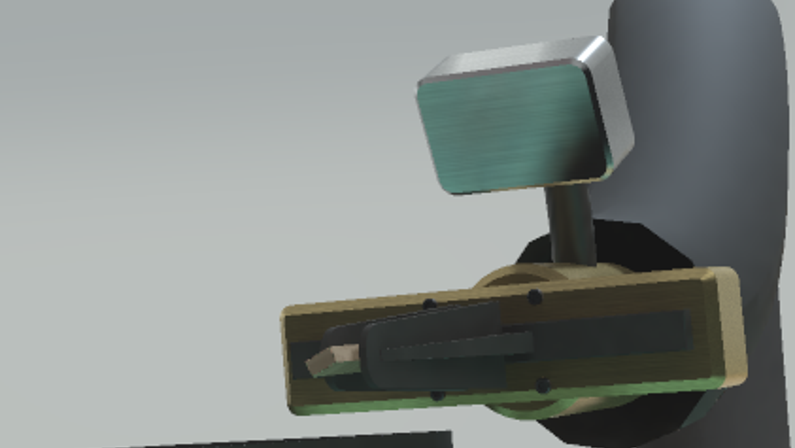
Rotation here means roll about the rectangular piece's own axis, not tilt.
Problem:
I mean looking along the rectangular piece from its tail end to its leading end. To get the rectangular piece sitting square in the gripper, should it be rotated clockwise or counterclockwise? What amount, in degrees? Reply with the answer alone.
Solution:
counterclockwise, 24°
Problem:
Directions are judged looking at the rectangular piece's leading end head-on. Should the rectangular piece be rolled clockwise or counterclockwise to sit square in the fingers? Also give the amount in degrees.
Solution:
clockwise, 24°
